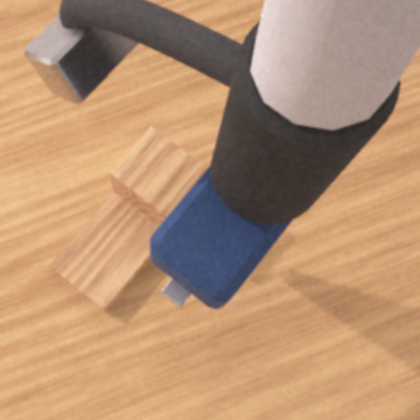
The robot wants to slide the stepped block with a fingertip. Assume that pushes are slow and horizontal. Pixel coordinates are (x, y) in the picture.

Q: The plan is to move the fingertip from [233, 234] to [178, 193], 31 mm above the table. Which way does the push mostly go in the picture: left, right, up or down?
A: left

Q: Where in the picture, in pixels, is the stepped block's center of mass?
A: [144, 203]

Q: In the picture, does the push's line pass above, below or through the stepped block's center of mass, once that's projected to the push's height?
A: Above it

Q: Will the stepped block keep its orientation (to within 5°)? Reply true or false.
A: false
